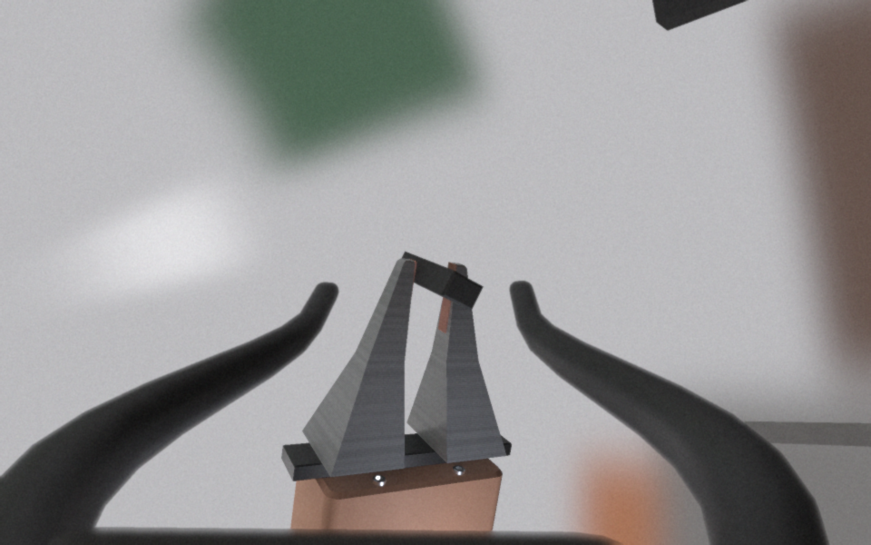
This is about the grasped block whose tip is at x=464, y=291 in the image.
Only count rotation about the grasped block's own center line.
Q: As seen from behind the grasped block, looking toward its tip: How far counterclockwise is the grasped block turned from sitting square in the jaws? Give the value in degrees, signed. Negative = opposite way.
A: 21
